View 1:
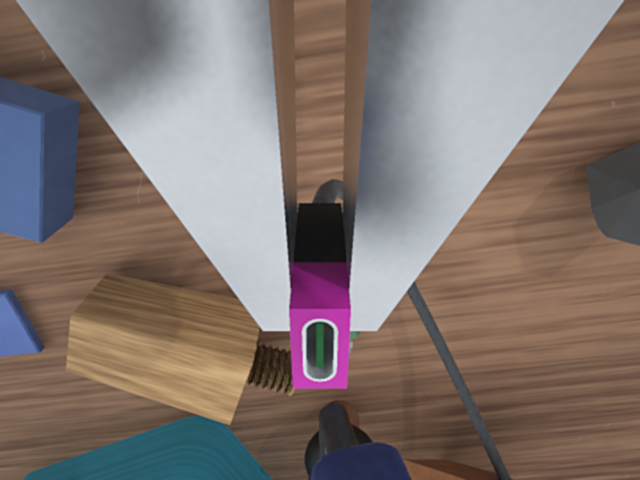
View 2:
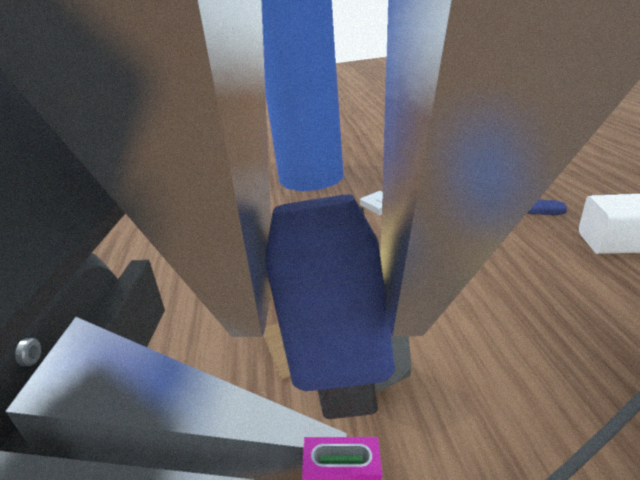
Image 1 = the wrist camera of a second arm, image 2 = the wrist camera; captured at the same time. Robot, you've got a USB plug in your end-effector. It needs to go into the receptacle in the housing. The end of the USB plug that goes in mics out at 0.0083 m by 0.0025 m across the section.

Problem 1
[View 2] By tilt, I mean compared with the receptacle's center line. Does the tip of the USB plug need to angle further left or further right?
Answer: Further left
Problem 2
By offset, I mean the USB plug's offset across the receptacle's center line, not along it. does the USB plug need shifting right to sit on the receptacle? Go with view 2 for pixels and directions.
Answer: no
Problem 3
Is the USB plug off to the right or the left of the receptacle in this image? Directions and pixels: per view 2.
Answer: The right
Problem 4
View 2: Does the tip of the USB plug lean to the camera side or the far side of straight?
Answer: It leans to the camera side, by 11°.
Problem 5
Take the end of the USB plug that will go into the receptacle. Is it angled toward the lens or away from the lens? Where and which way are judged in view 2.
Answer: Toward the lens
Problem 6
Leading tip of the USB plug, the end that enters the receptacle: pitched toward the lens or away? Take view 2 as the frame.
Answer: Toward the lens
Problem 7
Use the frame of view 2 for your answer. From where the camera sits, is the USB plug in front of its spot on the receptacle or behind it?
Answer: behind
